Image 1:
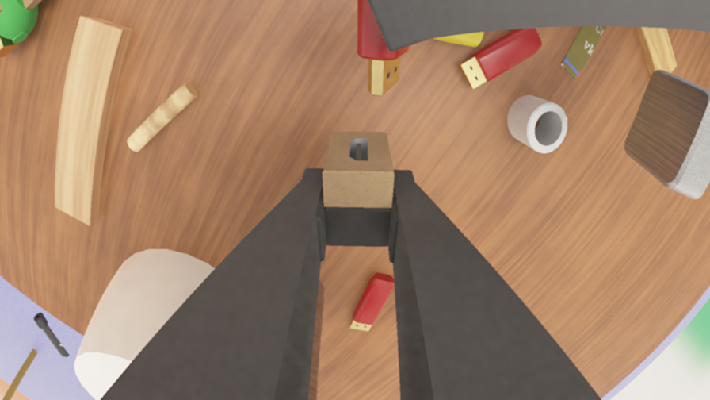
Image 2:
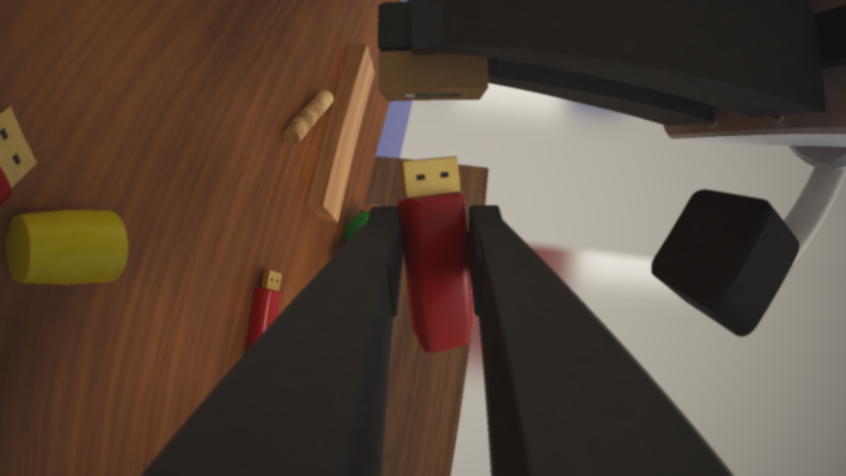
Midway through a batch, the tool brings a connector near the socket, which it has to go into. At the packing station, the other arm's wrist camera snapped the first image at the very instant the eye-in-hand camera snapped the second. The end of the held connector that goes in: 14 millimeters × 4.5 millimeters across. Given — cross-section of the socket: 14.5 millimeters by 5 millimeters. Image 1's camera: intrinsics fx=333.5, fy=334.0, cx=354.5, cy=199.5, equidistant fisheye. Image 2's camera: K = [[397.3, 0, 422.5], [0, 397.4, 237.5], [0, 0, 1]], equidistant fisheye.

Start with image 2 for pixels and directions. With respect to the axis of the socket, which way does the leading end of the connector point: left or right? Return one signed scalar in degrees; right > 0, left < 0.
-5
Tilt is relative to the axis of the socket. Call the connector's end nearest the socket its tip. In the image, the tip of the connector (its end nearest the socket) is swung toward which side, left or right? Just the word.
left
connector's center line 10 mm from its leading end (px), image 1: [384, 49]
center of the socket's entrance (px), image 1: [358, 148]
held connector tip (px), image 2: [427, 158]
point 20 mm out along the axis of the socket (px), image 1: [359, 75]
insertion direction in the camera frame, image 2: [-0.02, -0.98, -0.19]
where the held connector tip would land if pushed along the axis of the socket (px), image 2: [426, 91]
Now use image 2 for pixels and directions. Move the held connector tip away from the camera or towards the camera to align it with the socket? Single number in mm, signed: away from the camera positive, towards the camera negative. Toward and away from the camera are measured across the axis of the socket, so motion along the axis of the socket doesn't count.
6
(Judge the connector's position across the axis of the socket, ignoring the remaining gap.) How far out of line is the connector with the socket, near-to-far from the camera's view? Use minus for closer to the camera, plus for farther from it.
-6 mm
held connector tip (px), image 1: [382, 87]
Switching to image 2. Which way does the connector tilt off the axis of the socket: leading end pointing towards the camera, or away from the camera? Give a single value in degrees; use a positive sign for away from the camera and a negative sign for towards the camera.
0
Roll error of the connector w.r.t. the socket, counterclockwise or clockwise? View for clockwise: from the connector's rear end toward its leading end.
clockwise
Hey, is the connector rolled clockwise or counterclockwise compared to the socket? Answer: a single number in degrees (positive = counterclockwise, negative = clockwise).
-22
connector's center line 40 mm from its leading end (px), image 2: [441, 312]
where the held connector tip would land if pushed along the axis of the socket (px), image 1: [380, 146]
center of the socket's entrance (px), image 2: [433, 95]
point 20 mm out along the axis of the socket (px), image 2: [434, 171]
